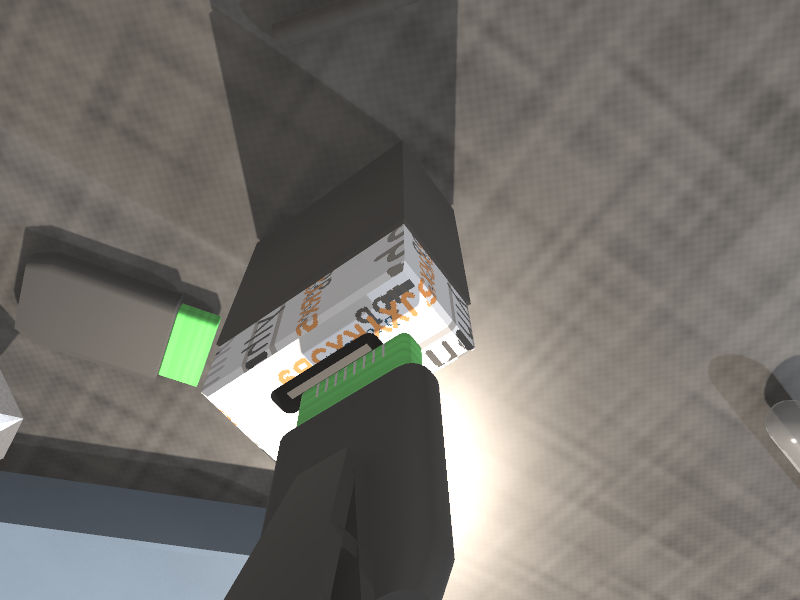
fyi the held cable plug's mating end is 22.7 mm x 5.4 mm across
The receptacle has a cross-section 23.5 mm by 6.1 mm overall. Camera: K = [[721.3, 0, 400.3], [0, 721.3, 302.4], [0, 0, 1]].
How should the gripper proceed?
Move the held cable plug 5.5 mm left and 4.5 mm away from the camera. Then push it straight in.
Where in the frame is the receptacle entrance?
x=328, y=374
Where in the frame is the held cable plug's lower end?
x=360, y=373
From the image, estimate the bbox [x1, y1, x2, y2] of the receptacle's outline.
[270, 333, 387, 413]
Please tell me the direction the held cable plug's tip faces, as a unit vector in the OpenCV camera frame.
[-0.01, -0.50, 0.86]
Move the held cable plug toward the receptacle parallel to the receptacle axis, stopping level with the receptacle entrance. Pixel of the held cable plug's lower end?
x=361, y=356
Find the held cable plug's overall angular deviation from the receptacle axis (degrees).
1°
